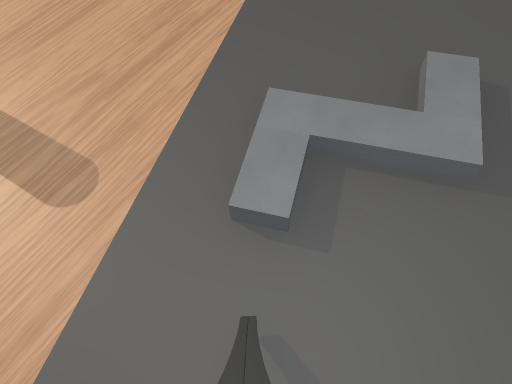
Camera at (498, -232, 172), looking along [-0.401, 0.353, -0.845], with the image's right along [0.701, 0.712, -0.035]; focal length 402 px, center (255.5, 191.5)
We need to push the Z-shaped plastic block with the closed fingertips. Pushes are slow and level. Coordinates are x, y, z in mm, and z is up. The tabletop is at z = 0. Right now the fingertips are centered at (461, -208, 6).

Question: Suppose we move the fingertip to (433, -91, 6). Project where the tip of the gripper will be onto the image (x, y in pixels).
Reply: (369, 125)

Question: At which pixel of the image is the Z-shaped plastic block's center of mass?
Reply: (364, 132)

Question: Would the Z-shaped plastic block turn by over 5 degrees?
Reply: No
